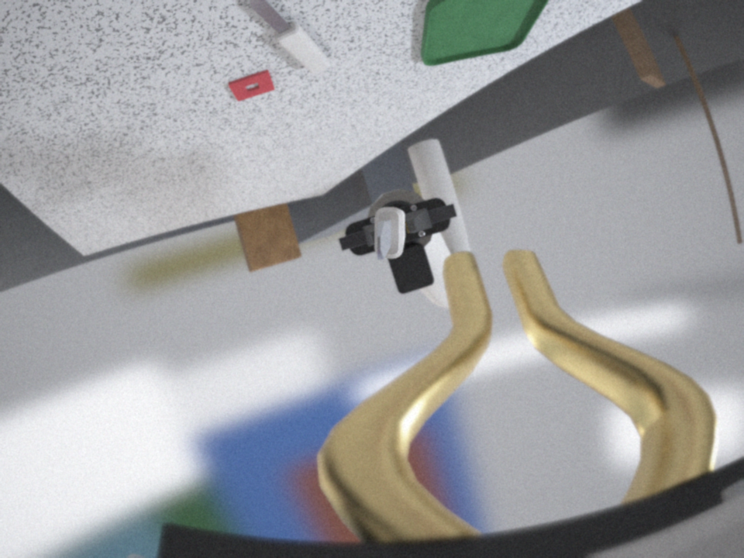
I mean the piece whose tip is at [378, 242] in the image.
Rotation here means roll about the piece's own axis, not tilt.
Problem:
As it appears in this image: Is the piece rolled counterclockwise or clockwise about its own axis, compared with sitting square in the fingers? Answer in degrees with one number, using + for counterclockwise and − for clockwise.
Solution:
-18
